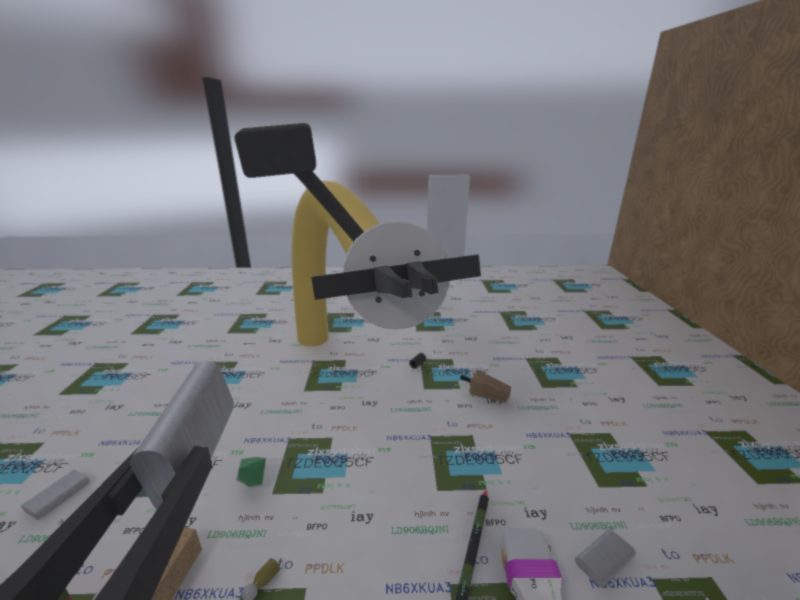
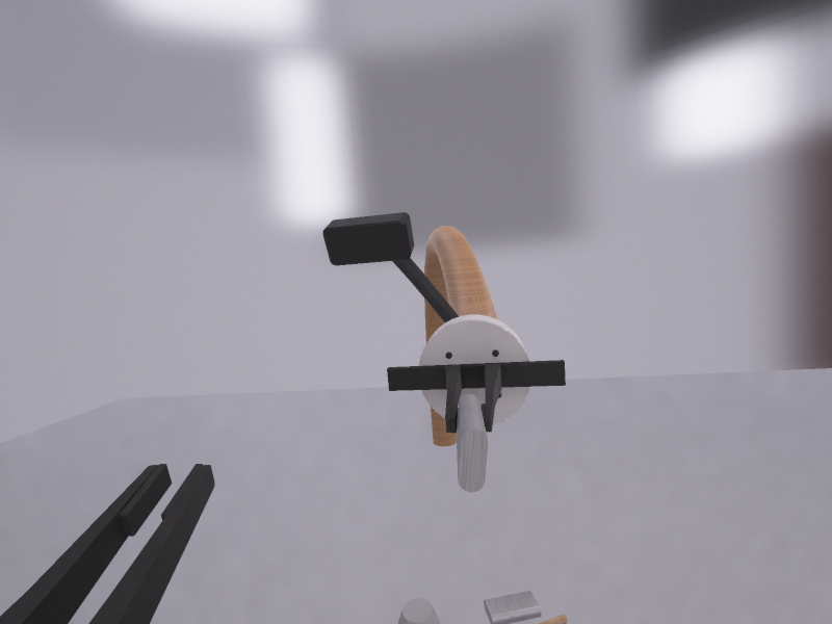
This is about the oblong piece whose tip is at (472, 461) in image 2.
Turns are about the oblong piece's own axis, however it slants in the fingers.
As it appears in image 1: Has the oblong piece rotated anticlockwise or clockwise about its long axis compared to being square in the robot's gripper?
anticlockwise
